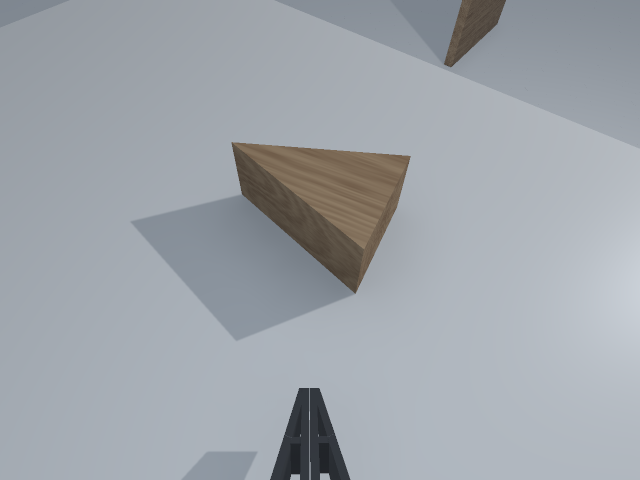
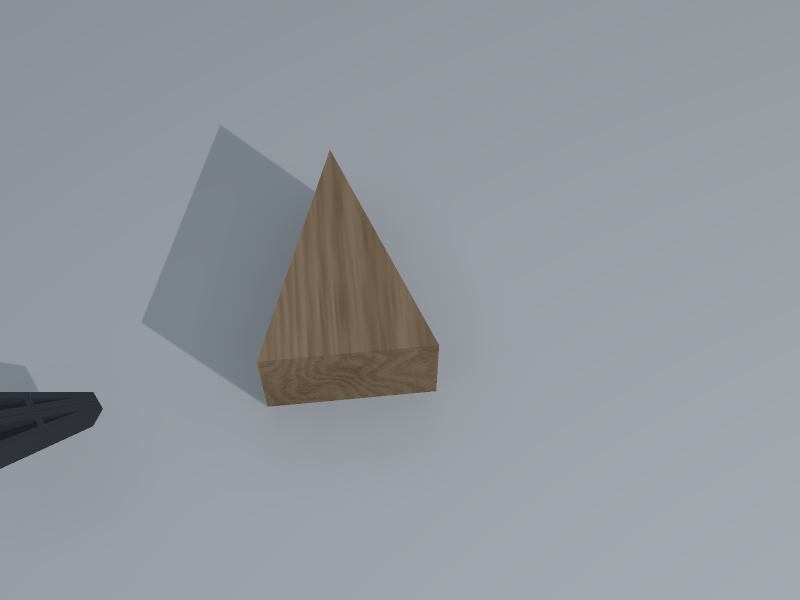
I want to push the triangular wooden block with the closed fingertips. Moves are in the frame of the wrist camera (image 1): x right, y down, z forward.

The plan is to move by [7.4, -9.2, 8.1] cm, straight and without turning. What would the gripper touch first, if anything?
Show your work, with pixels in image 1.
Path of the gripper's tip: [309, 399] to [448, 173]
Height above the table: 2.0 cm to 0.9 cm
Nothing is in the way.
Answer: Nothing
